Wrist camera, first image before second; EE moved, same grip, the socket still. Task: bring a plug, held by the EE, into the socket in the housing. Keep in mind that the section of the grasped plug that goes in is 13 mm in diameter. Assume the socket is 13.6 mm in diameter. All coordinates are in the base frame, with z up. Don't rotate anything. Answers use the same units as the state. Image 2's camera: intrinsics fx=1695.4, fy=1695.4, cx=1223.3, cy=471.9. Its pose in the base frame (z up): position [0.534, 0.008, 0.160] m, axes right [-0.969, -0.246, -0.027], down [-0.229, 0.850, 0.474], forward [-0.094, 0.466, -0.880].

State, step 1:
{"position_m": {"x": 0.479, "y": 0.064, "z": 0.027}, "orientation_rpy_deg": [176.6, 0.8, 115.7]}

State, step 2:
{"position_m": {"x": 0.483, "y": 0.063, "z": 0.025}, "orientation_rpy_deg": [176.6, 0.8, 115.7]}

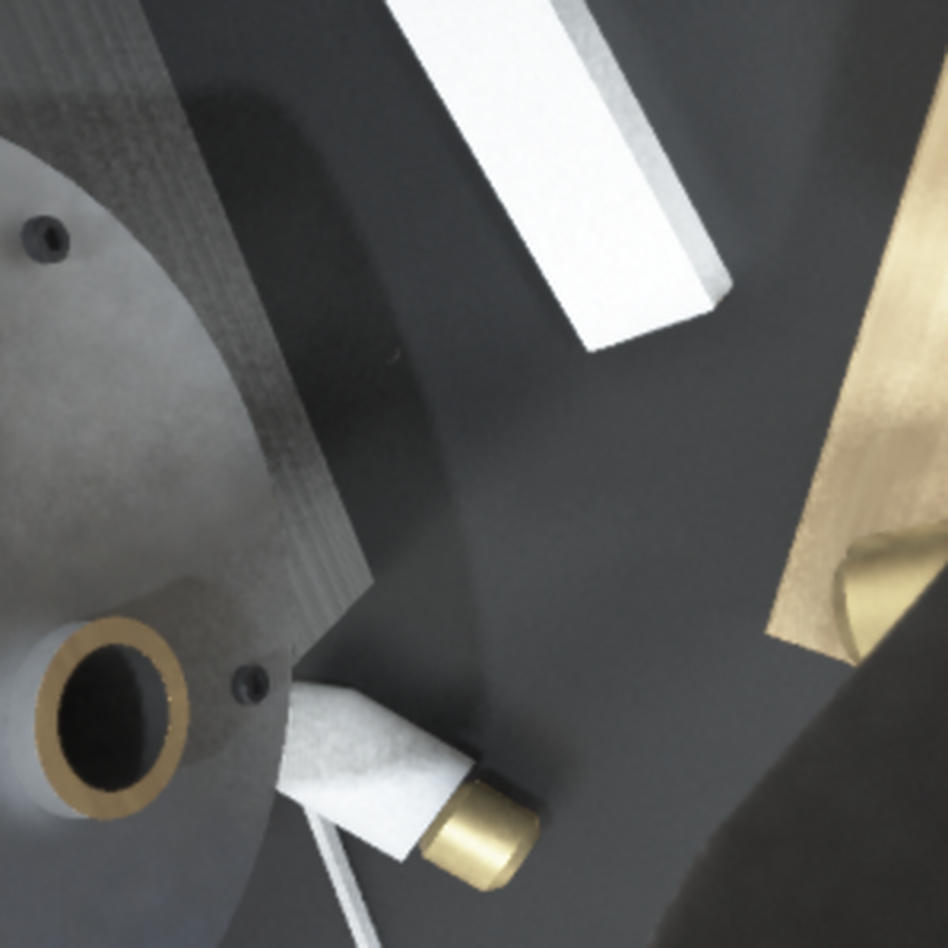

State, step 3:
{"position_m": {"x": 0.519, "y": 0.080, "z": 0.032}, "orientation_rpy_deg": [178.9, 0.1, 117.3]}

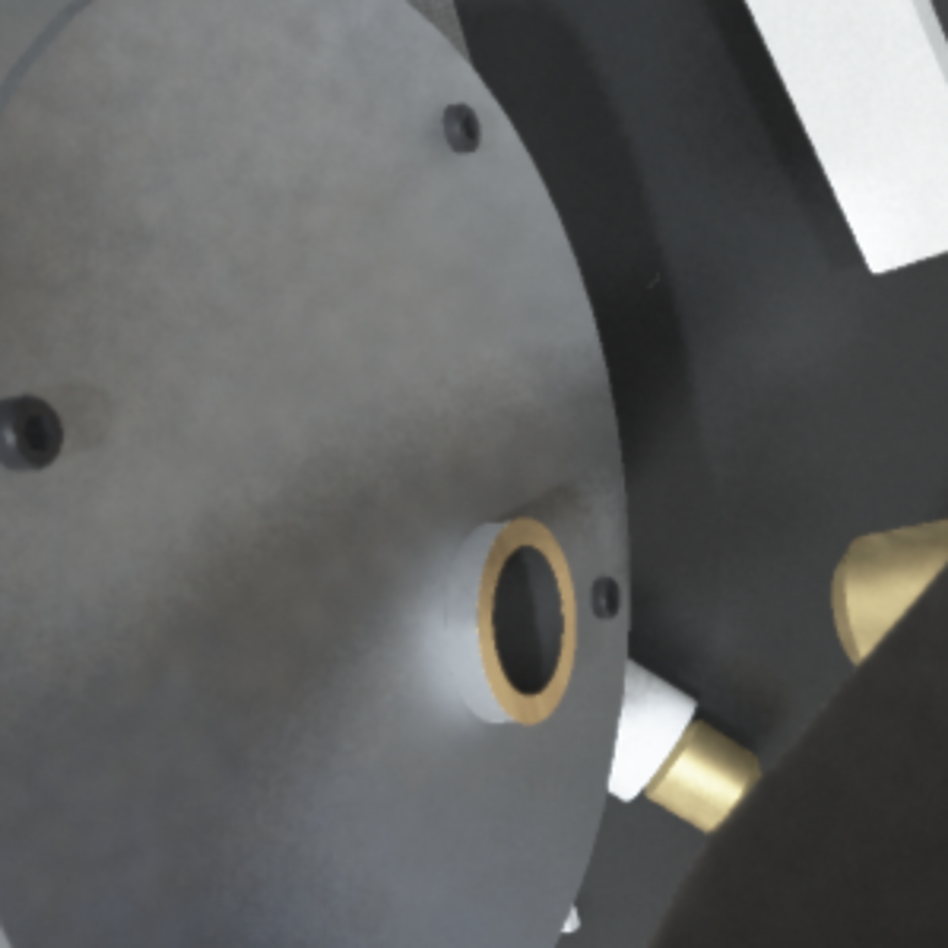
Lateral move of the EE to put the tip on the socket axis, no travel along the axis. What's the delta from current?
{"x": 0.000, "y": 0.000, "z": -0.002}
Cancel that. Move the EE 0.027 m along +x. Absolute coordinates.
{"x": 0.546, "y": 0.080, "z": 0.032}
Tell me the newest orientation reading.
[178.9, 0.1, 117.3]
